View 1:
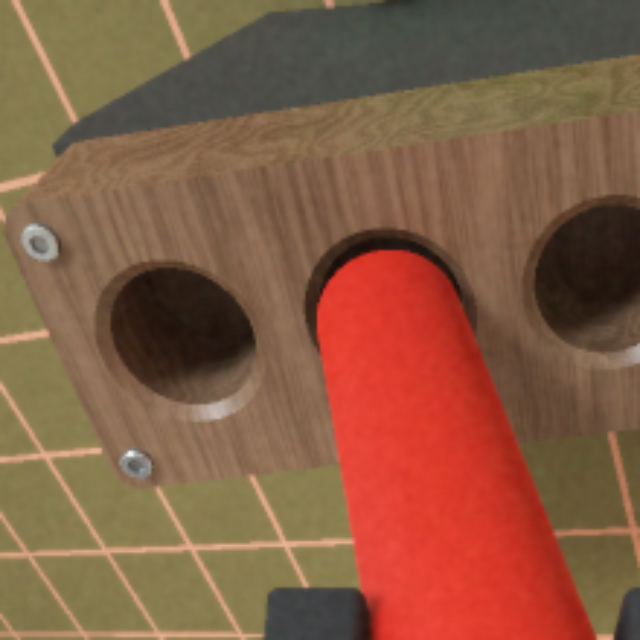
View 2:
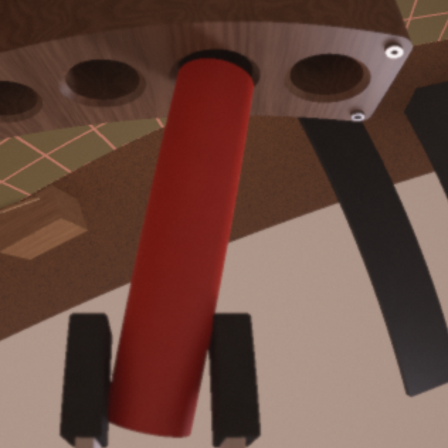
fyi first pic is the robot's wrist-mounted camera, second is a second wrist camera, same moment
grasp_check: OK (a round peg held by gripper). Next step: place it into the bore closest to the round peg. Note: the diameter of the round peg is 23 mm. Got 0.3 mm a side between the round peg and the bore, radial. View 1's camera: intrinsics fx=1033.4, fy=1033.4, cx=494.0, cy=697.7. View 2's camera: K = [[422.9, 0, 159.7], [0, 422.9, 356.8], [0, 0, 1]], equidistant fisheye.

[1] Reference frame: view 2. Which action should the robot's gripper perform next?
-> Swing the round peg's tail end 11 degrees to the right, pivoting on its tip. Then slide it straight in.
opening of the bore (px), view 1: (391, 316)
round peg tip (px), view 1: (390, 323)
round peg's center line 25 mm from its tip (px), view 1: (412, 401)
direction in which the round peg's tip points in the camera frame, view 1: [-0.19, -0.69, 0.70]
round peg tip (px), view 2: (215, 82)
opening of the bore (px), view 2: (215, 76)
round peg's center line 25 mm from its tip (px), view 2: (202, 150)
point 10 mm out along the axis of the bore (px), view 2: (216, 102)
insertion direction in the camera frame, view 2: [0.00, -1.00, -0.02]
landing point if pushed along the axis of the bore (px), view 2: (215, 76)
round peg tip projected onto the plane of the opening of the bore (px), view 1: (391, 317)
